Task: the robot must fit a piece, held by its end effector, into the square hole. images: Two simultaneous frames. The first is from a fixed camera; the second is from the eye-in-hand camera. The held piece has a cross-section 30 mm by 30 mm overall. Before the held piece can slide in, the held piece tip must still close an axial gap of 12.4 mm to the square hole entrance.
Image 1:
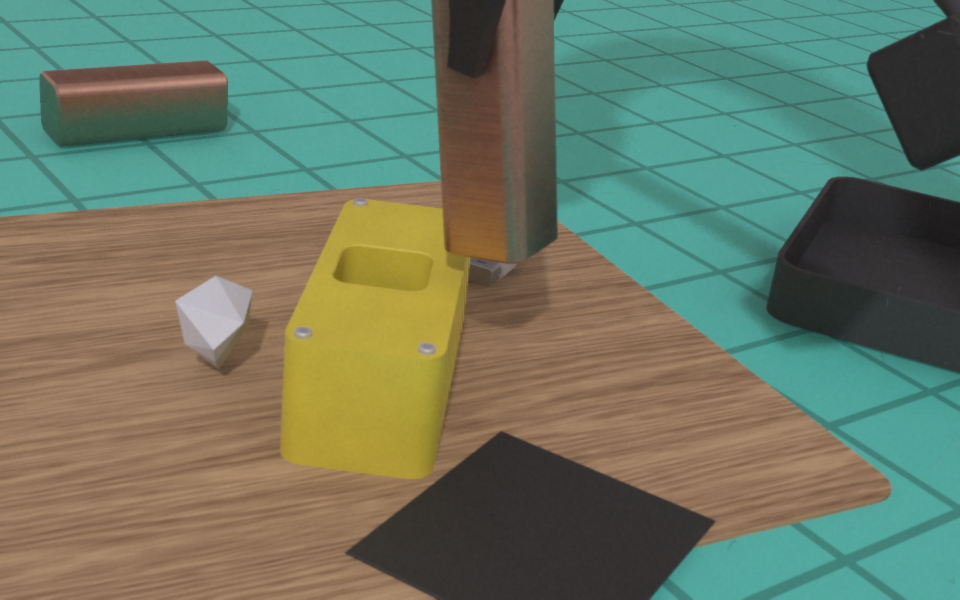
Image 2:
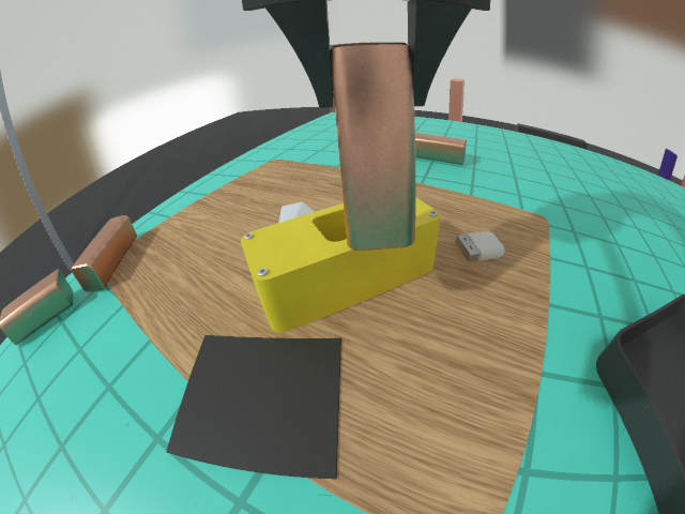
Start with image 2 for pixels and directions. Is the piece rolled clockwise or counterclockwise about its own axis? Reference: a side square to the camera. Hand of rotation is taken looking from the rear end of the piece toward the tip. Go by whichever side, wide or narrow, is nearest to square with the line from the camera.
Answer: Counterclockwise
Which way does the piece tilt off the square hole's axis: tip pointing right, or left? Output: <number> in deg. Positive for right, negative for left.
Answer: 1
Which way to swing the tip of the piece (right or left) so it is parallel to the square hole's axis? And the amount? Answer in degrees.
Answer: 1° left
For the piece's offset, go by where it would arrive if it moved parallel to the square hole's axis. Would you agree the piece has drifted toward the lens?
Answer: Yes
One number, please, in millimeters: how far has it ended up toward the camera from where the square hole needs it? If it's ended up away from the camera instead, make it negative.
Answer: +32.6 mm
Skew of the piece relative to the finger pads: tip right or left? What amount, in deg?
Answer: 2° right
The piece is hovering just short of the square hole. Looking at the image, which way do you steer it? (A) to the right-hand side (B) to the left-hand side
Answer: B
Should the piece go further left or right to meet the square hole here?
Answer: left
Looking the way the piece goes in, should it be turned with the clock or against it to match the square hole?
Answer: Against it
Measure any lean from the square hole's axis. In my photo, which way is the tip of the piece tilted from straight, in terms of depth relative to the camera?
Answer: Toward the camera
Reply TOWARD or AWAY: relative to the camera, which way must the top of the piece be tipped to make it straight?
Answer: TOWARD
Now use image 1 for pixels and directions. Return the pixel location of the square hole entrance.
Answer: (384, 266)
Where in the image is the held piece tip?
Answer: (501, 245)
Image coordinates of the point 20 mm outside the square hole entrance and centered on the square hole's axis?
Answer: (388, 210)
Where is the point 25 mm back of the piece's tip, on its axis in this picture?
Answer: (499, 171)
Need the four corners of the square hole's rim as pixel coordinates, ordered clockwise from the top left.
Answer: (346, 242), (435, 254), (425, 292), (330, 280)
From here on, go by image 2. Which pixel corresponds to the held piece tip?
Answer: (379, 235)
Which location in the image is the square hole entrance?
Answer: (343, 222)
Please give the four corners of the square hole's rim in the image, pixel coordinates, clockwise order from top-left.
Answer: (310, 218), (354, 205), (379, 227), (330, 243)
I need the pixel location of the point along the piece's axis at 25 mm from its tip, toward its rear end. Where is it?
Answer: (377, 183)
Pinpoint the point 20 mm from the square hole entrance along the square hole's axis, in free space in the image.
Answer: (341, 191)
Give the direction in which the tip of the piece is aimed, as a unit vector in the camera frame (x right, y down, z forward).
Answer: [0.08, 0.87, 0.49]
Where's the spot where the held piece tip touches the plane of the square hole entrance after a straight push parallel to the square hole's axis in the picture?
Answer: (378, 256)
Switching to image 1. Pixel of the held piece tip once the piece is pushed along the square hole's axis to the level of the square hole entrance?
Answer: (497, 280)
